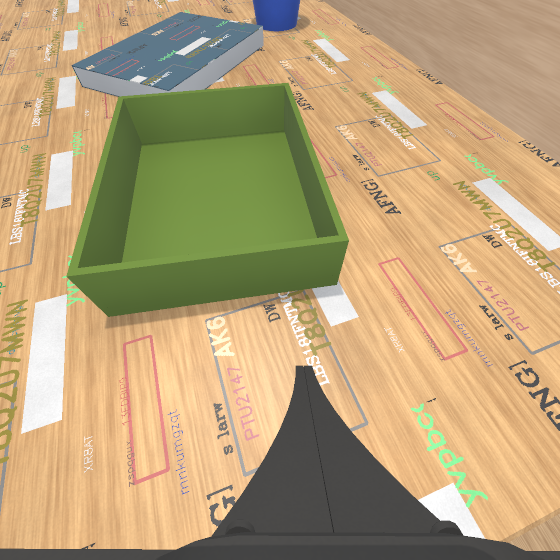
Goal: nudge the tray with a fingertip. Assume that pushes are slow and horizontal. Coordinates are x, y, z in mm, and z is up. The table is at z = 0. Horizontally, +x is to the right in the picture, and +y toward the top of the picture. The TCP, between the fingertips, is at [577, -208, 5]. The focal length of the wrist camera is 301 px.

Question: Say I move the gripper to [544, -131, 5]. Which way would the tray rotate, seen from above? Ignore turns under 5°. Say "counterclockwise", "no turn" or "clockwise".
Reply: no turn

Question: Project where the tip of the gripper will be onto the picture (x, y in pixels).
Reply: [243, 250]

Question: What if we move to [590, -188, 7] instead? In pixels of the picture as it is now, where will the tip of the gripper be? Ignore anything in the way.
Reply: [326, 336]
